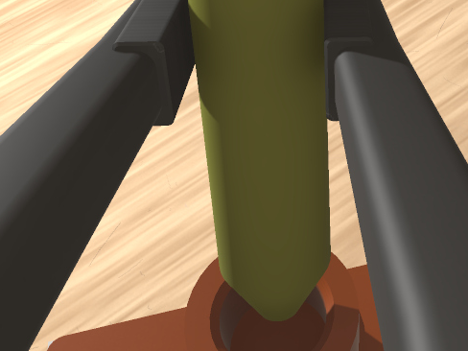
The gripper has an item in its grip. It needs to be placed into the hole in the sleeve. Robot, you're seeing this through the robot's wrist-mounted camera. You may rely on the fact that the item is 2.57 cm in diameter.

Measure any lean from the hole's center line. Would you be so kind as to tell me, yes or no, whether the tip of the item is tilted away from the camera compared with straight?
No
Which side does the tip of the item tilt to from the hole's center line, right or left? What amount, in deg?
Left, 6°
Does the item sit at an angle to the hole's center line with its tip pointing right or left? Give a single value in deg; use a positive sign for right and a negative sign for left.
-6
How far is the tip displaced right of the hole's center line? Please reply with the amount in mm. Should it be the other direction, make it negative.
+1.9
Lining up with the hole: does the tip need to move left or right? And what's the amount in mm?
Left, 1.9 mm
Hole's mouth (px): [272, 312]
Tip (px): [278, 305]
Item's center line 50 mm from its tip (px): [266, 129]
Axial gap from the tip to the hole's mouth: 2.0 mm
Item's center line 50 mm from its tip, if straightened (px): [256, 199]
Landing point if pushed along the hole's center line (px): [279, 309]
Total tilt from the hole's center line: 22°
